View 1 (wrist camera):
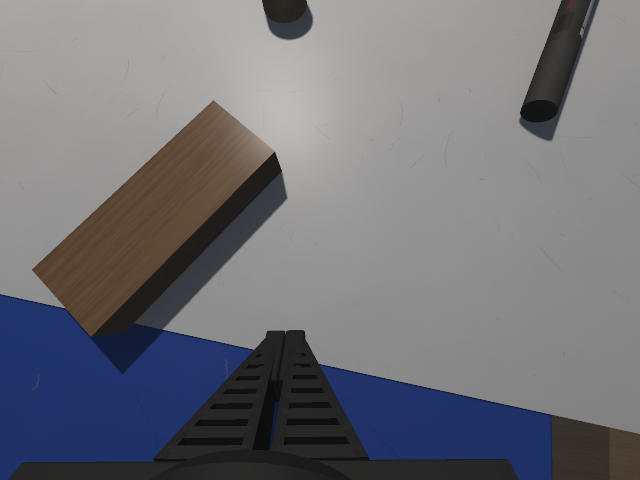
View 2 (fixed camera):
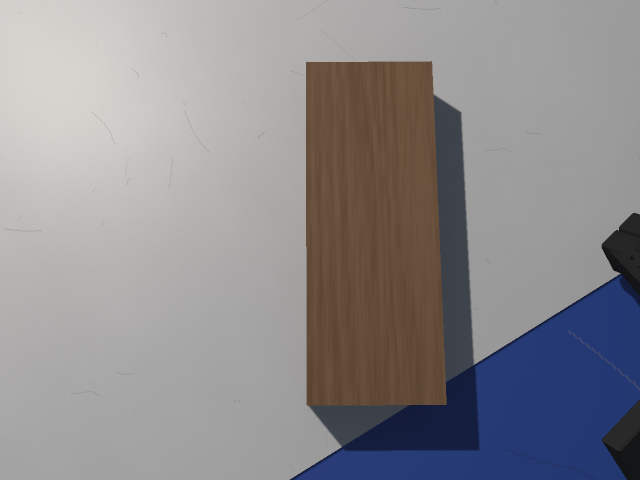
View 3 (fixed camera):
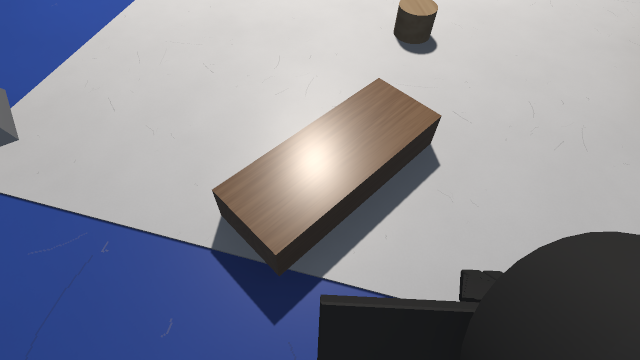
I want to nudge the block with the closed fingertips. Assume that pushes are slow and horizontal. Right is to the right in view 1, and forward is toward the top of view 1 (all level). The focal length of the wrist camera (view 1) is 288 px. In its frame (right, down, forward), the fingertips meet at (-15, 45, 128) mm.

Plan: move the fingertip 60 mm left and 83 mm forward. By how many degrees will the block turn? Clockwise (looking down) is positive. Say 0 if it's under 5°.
-31
